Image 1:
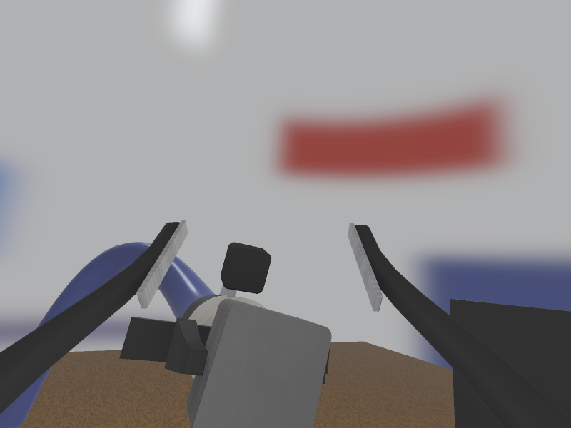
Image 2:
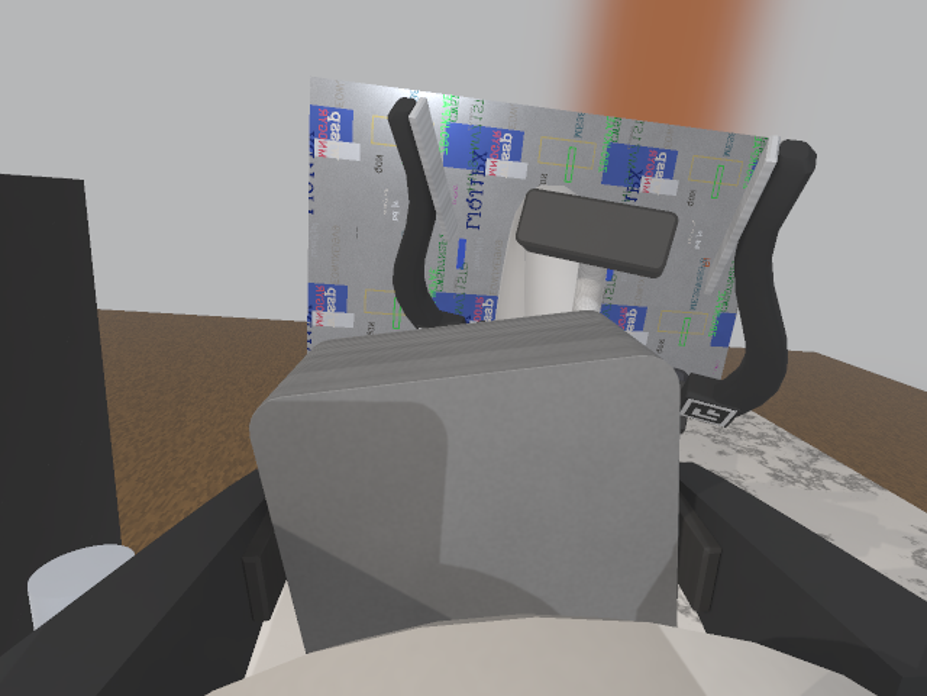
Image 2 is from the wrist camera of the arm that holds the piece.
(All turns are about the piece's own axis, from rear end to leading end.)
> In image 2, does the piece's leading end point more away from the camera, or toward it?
Away
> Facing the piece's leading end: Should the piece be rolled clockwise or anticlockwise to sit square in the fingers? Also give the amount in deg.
6° anticlockwise
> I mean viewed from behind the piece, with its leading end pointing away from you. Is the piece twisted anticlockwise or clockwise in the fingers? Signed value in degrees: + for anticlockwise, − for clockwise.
6
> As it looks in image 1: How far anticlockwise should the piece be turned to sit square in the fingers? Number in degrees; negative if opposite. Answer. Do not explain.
6
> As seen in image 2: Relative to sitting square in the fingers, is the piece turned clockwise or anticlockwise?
Anticlockwise
